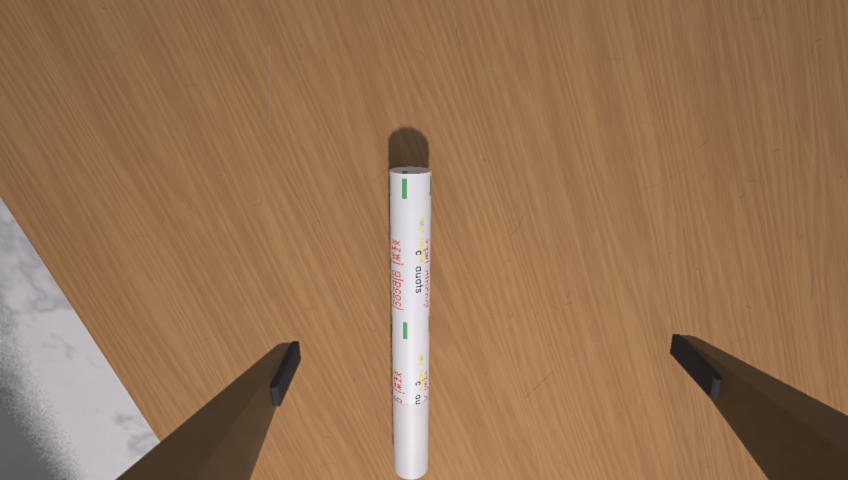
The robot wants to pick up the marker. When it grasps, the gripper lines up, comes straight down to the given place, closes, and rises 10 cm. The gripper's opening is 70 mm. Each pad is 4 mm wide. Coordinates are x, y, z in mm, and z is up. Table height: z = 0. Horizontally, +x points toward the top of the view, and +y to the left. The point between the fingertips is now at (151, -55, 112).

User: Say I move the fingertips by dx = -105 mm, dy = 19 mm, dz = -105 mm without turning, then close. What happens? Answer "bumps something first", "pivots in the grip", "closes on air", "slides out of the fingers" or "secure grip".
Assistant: secure grip
